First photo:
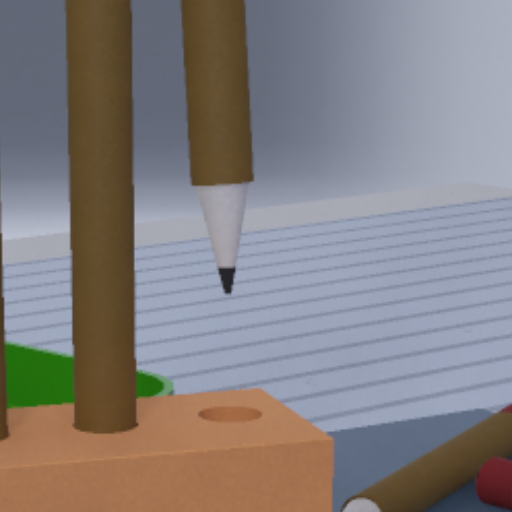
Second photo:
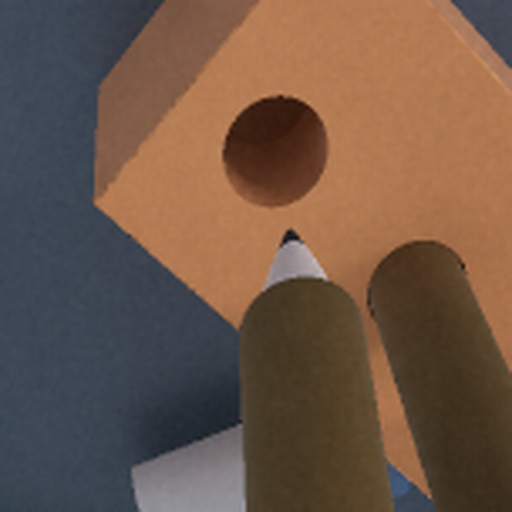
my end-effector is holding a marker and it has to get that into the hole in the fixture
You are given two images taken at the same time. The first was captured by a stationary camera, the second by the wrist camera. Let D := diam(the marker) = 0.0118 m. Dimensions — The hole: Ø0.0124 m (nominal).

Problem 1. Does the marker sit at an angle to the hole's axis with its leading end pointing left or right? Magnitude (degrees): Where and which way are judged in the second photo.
right, 3°

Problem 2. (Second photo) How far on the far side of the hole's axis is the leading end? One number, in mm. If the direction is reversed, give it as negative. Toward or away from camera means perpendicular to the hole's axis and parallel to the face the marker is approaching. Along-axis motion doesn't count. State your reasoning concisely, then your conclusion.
The second photo: leading end at (290, 234), hole at (275, 153)
The first photo: leading end at (228, 294), hole at (230, 414)
Let g be the gap along the axis, d the offset away from the second photo's camera, and s the offset to the right in the second photo
s ≈ -0.5 mm
In the second photo it looks 7.9 mm out along the axis: 0.31 g + 0.95 d = 7.9
In the first photo it looks 22.8 mm out along the axis: 0.97 g + 0.06 d - 0.25 s = 22.8
Solving: g = 23.3 mm, d = 0.7 mm
So: 0.7

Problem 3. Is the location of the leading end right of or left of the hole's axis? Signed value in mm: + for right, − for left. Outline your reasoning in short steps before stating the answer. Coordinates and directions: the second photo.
Leading end at (290, 234), hole at (275, 153)
Gap along the axis ≈ 23.4 mm
Pushed straight in, it lands at (272, 159)
Its miss has a component of 4.3 px left
Scale that way ≈ 8.77 px/mm
Offset = 4.3 / 8.77 = 0.5 mm
So: -0.5

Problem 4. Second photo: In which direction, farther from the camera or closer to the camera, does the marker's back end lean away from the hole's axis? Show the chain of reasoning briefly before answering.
Leading end at (290, 234)
30 mm back along its center line: (306, 387)
If it were straight, that would be at (320, 361)
The difference has a component of 21.6 px farther from the camera
At about 10.4 px/mm, that's 21.6 / 10.4 = 2.1 mm
Its back end leans asin(2.1 / 30) = 4° that way, so its leading end points closer to the camera
So: farther
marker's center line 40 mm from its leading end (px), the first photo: (216, 79)
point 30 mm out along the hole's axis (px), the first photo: (230, 260)
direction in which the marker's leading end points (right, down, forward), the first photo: [0.07, 0.97, 0.22]
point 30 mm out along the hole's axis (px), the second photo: (299, 251)
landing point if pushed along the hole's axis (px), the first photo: (227, 413)
